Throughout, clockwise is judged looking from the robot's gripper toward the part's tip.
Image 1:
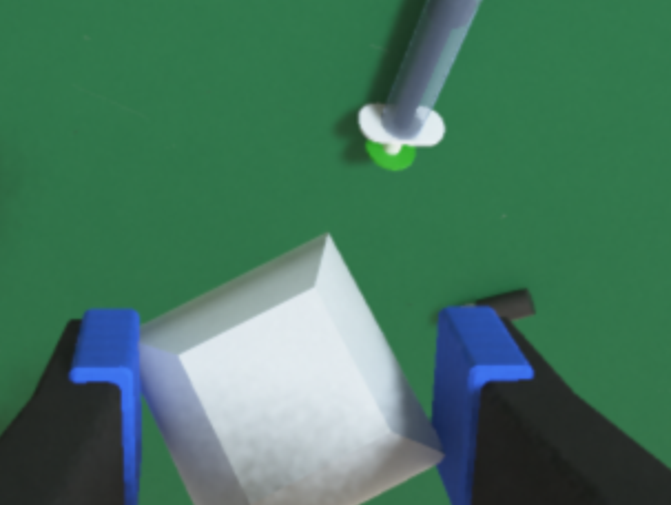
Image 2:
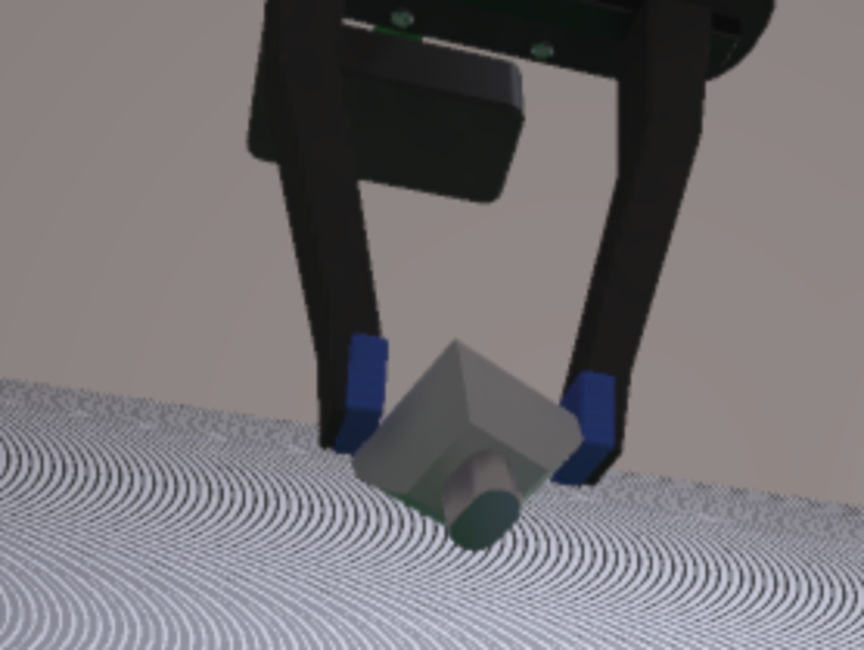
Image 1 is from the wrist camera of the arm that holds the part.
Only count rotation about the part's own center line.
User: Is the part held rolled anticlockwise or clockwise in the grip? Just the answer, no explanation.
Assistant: anticlockwise
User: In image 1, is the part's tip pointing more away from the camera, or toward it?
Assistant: away
